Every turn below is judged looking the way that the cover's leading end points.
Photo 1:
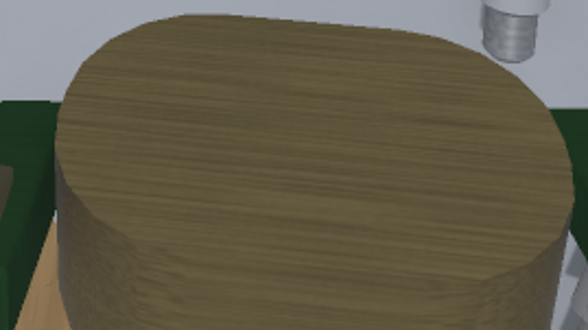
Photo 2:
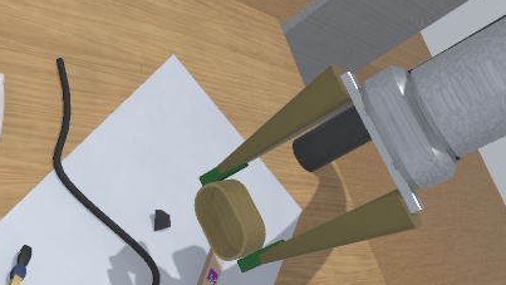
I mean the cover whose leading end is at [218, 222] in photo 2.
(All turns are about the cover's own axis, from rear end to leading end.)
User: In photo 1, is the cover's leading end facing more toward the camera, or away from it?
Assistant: away

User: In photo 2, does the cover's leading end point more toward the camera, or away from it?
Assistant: toward

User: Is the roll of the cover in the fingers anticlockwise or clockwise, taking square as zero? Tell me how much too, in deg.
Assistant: 4.2 degrees clockwise
